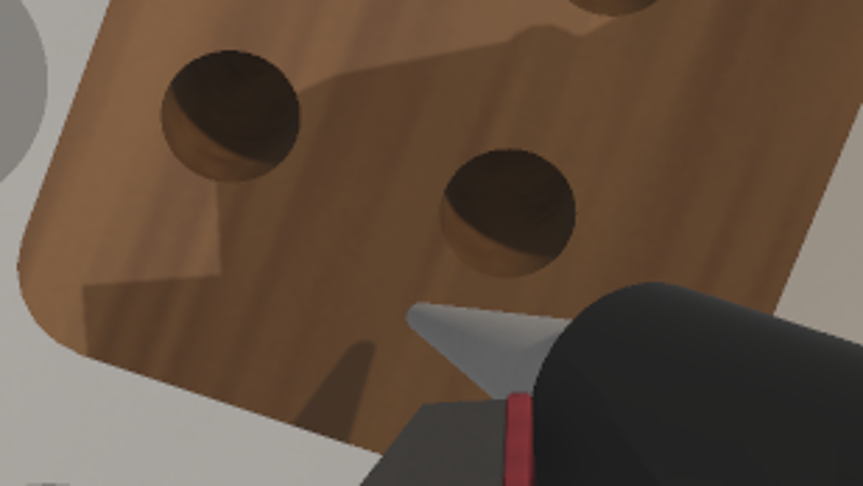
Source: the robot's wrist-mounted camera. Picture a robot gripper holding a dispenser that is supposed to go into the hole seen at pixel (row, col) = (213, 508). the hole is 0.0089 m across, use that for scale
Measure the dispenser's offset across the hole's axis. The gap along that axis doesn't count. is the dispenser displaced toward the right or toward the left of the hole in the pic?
toward the left
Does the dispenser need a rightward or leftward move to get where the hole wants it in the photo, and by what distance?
Rightward, 4.9 mm
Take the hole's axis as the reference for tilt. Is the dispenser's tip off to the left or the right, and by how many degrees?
The left, 26°
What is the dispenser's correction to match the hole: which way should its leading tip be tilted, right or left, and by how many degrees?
Right, 26 degrees
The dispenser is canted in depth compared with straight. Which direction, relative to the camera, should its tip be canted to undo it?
Toward the camera
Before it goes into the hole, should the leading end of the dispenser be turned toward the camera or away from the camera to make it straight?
toward
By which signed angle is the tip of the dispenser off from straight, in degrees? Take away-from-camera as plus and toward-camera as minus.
+16°
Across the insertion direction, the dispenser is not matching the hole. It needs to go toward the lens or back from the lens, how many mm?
Toward the lens, 5.6 mm.
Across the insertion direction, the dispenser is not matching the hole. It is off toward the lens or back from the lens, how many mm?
Back from the lens, 5.6 mm.
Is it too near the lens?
No
